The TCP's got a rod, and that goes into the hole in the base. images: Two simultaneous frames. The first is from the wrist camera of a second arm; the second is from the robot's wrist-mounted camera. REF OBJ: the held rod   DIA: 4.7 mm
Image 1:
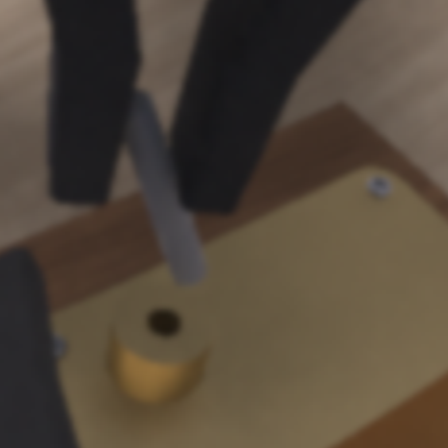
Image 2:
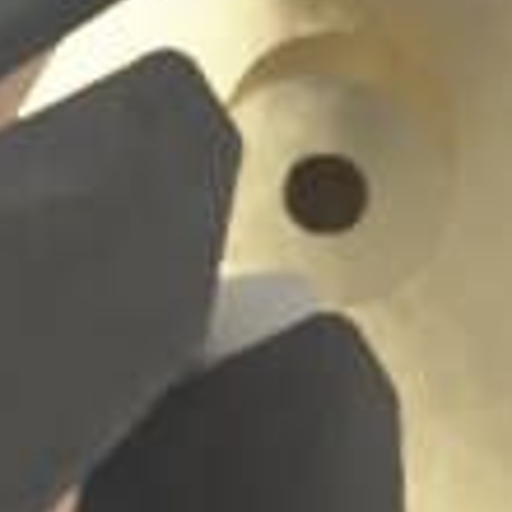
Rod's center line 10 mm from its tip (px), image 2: (232, 322)

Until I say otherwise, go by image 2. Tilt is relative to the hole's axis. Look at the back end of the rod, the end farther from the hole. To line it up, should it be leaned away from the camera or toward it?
Away

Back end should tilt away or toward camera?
away
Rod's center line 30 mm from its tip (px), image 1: (134, 109)
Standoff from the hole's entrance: 13 mm

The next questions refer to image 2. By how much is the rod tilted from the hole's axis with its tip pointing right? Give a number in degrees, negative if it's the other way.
13

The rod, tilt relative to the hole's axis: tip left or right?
Right
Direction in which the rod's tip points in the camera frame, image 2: [0.20, -0.01, 0.98]
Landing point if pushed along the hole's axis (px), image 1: (176, 335)
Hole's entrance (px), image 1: (164, 322)
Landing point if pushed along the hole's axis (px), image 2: (304, 233)
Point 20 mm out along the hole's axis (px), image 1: (184, 224)

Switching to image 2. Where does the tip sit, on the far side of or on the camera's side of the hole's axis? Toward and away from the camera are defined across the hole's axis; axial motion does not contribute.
Far side

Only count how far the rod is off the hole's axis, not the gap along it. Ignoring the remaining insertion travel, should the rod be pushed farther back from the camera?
No.
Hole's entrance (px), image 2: (324, 194)
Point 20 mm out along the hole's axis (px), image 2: (293, 316)
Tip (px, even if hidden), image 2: (282, 312)
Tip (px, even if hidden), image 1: (190, 273)

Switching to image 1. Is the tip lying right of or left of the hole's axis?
Right

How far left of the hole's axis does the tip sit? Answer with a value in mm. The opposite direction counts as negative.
-2
